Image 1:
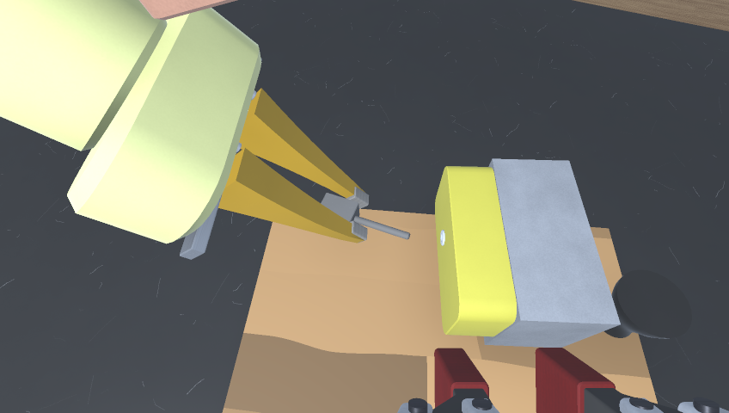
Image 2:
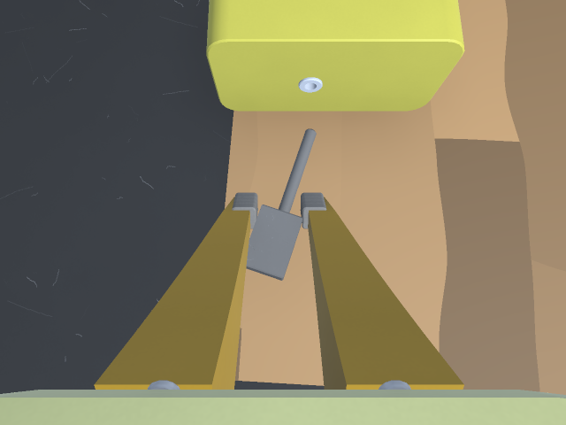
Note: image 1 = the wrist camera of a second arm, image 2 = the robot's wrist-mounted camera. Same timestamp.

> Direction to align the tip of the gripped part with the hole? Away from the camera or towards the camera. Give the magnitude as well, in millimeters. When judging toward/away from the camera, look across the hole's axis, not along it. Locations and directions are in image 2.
0 mm
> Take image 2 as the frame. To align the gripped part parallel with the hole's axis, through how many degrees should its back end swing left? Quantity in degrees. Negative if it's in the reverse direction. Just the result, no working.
-19
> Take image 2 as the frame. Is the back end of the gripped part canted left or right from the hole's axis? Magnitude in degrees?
Left, 19°
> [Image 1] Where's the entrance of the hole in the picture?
[441, 237]
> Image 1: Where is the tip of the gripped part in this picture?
[409, 236]
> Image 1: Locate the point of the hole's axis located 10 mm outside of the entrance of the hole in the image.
[426, 237]
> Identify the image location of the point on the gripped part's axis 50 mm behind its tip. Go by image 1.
[340, 214]
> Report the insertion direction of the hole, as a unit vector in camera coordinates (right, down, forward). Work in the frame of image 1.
[1.00, 0.03, -0.04]
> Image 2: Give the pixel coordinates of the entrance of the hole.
[310, 86]
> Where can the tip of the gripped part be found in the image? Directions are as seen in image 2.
[311, 130]
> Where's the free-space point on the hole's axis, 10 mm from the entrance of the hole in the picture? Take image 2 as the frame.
[310, 106]
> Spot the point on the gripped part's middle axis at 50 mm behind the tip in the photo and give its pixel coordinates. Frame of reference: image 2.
[274, 239]
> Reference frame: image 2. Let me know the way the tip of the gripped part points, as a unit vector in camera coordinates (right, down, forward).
[0.32, -0.92, 0.22]
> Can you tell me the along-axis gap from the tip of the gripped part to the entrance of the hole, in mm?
21 mm
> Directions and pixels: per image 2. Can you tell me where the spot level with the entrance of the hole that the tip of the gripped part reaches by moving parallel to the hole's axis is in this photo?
[310, 86]
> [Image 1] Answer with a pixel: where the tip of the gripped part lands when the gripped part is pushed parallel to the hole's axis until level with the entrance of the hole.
[441, 237]
